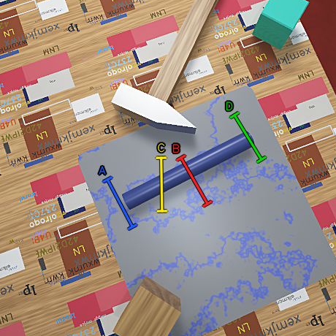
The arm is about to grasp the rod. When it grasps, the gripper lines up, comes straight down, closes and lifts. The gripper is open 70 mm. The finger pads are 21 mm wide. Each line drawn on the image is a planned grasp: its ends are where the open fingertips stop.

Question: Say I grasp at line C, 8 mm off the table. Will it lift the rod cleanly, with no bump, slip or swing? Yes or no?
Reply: Yes
